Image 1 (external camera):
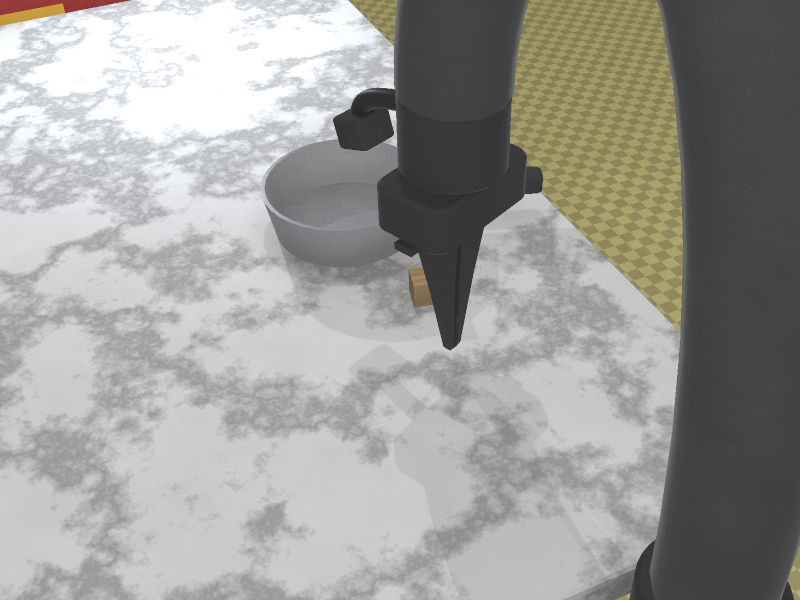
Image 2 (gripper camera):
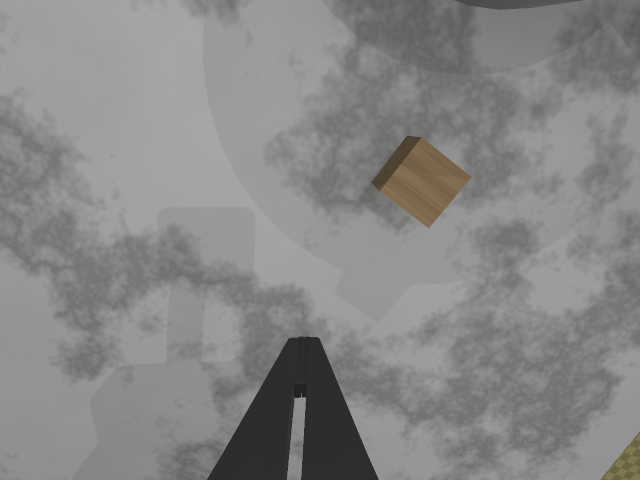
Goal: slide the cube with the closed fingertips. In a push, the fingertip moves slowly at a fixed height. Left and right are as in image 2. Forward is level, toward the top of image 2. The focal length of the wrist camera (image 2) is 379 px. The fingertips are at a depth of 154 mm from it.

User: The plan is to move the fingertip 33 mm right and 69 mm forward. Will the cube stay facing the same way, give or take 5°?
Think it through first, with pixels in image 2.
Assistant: The push goes from (304, 342) to (396, 172).
In image 2, it goes mostly up.
The center of mass is at (417, 179).
The push's line passes left of the center of mass.
Pushing up, left of the center of mass, turns it clockwise.
Answer: No
